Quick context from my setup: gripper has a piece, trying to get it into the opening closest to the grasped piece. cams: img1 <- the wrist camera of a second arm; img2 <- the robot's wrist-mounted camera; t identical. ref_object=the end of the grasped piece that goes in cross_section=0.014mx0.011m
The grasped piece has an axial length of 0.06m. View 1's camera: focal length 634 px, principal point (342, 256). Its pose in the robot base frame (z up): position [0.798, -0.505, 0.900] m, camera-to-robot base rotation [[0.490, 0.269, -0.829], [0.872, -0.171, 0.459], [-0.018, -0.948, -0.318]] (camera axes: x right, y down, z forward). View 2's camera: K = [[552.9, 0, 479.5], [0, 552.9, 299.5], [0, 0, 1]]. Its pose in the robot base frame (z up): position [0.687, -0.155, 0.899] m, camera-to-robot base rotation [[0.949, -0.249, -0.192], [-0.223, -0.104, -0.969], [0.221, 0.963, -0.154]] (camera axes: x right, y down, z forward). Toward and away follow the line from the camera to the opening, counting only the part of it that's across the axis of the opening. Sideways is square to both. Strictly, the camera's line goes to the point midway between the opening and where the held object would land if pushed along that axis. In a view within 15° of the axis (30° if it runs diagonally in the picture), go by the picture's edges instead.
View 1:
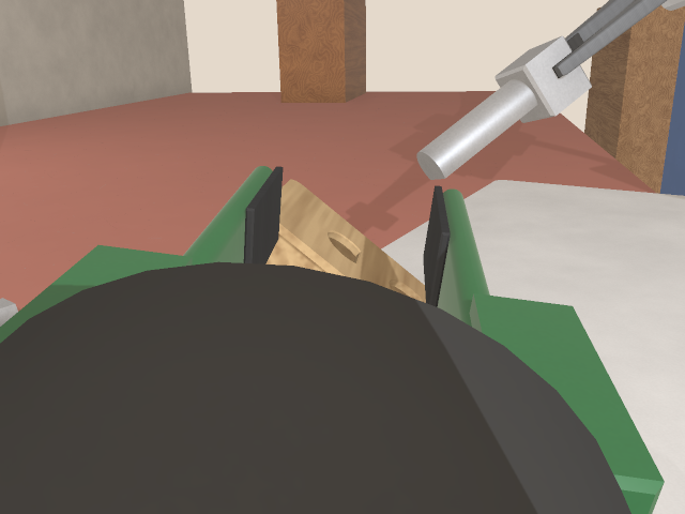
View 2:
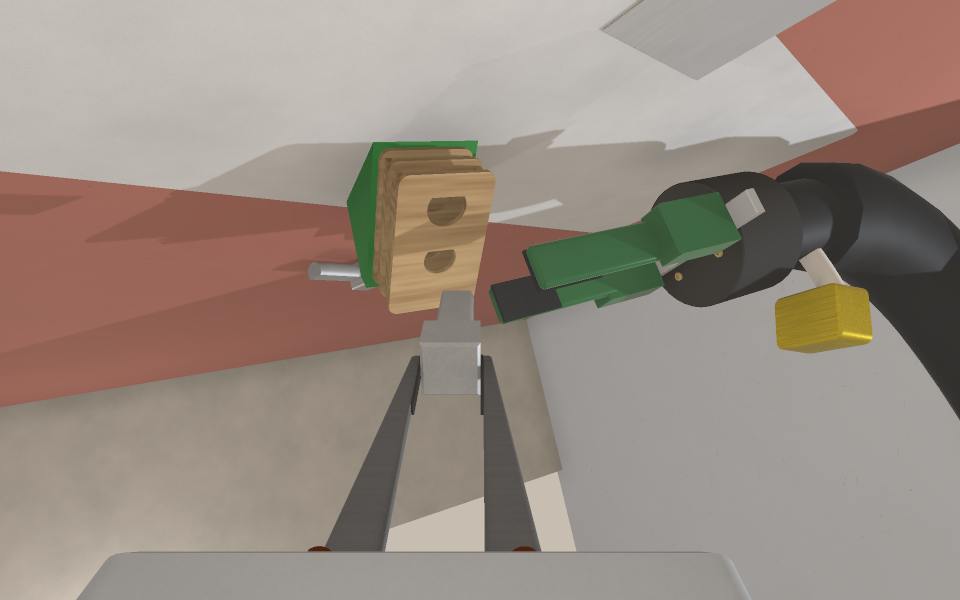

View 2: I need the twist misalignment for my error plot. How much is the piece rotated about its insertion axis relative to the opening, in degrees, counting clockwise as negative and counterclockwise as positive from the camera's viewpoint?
6.2°
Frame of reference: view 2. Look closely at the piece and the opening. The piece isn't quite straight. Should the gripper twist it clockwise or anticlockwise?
clockwise
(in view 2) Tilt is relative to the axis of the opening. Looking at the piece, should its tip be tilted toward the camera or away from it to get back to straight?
toward
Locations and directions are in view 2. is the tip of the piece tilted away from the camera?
yes
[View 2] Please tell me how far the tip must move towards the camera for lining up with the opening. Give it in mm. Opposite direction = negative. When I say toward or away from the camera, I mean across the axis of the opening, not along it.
-8.0
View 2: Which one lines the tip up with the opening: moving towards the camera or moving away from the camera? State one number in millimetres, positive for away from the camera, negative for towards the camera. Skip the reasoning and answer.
+8.0
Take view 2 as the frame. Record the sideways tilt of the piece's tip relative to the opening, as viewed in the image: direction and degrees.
Right, 14.1°
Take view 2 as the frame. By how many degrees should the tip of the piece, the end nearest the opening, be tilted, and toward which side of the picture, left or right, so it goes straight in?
14.1° to the left
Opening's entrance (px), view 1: (347, 247)
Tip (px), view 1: (431, 169)
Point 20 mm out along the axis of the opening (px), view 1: (385, 203)
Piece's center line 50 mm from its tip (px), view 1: (541, 82)
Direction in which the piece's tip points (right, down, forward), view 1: [-0.77, 0.62, -0.16]
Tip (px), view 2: (457, 299)
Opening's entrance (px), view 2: (439, 260)
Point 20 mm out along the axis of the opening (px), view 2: (456, 283)
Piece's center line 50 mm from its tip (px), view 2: (451, 356)
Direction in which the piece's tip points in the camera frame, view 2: [0.00, -0.39, 0.92]
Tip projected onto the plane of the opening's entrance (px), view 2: (426, 253)
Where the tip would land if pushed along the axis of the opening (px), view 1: (360, 249)
